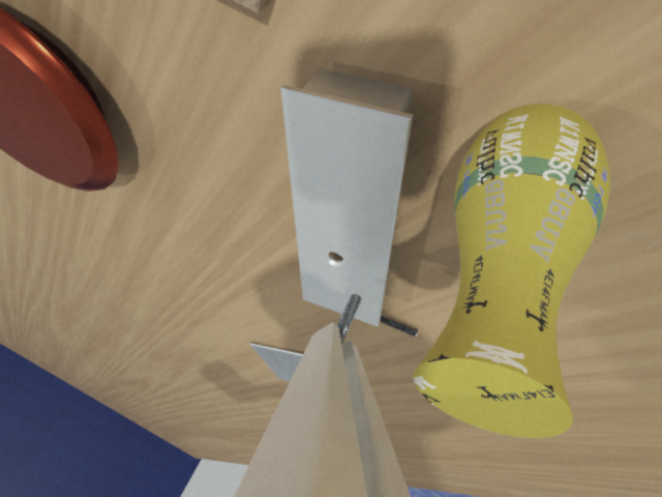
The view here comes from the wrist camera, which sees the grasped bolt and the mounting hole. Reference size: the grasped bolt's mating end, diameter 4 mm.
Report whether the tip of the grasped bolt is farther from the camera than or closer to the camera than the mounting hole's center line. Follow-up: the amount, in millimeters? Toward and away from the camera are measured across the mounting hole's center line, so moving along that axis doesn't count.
farther, 1 mm

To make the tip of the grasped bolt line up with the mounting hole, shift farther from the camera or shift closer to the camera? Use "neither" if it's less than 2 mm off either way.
neither

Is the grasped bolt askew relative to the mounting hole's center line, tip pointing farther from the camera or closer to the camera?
farther

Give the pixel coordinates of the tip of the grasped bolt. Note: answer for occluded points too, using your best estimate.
(356, 297)

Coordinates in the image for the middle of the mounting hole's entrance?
(334, 259)

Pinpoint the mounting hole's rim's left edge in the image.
(327, 255)

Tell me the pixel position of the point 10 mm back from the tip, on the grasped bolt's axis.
(345, 321)

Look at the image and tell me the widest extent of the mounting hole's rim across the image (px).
17 px

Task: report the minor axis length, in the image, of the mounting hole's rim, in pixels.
9 px

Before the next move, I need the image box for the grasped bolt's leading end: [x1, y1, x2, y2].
[350, 293, 362, 301]

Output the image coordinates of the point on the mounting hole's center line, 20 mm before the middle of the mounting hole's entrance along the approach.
(309, 307)

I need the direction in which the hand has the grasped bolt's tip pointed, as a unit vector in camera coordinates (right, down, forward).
[0.37, -0.66, 0.65]

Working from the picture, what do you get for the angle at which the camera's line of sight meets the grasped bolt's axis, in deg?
54 deg

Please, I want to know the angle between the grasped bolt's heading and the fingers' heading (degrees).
28 deg

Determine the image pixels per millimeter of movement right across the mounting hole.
3.0

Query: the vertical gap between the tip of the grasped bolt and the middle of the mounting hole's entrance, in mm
9 mm

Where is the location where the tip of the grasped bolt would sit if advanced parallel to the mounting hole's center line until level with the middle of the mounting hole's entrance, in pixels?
(365, 276)
